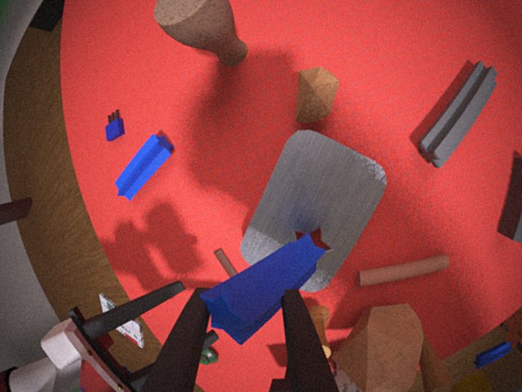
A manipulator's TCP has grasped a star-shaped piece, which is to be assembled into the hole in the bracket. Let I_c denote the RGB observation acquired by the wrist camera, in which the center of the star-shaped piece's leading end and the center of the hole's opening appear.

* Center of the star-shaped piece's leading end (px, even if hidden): x=307, y=252
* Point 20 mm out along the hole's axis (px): x=309, y=259
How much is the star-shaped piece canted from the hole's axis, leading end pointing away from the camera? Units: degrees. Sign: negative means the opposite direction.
3
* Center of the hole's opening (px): x=309, y=246
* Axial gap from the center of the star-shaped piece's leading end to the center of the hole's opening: 16.8 mm
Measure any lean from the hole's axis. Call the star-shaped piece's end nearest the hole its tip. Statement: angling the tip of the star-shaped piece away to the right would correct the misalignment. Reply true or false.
false
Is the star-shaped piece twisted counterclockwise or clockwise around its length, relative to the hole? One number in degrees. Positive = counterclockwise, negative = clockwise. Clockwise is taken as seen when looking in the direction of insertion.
23
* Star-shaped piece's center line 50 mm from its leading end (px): x=262, y=288
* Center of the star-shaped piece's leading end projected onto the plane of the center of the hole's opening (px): x=308, y=241
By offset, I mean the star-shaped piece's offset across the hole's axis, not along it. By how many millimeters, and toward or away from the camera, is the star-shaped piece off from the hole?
3.5 mm toward the camera.
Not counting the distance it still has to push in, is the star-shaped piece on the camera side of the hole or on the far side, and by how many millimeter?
On the camera side, 3.5 mm.
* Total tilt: 21 degrees
